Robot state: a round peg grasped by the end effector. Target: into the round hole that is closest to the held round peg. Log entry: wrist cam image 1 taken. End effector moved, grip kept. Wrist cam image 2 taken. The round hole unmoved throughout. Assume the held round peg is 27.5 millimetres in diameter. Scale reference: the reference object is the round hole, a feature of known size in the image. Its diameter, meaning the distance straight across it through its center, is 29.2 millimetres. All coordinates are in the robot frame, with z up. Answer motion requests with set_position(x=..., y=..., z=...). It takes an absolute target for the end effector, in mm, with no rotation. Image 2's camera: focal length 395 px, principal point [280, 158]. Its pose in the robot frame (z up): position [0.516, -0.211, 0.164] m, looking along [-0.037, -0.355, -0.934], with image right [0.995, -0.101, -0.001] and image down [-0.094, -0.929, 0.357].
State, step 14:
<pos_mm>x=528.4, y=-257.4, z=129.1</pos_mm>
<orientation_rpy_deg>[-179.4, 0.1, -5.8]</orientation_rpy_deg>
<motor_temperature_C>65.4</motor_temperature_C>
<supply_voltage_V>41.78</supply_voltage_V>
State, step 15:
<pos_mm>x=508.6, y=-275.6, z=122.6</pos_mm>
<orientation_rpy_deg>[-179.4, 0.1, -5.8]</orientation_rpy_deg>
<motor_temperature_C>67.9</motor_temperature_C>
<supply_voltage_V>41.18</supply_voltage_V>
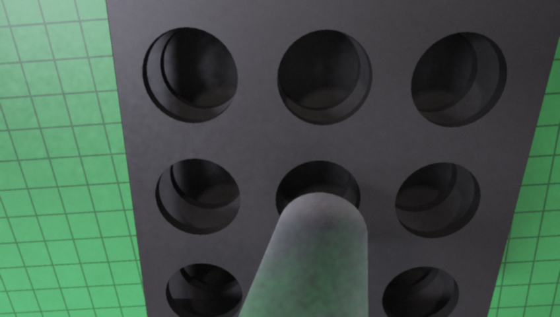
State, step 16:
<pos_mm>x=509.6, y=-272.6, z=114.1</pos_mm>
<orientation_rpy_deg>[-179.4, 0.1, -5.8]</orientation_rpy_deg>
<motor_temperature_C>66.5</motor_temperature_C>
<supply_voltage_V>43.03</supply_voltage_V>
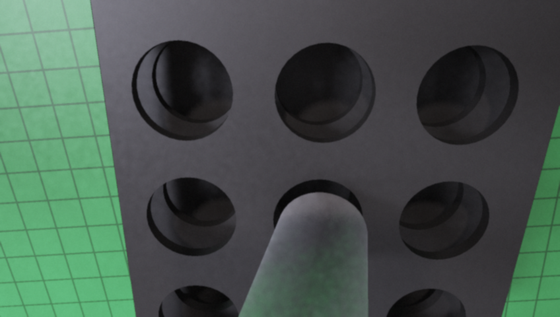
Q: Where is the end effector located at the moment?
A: x=509.6, y=-272.6, z=114.1
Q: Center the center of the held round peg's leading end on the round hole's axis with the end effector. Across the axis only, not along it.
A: set_position(x=508.7, y=-272.2, z=114.1)
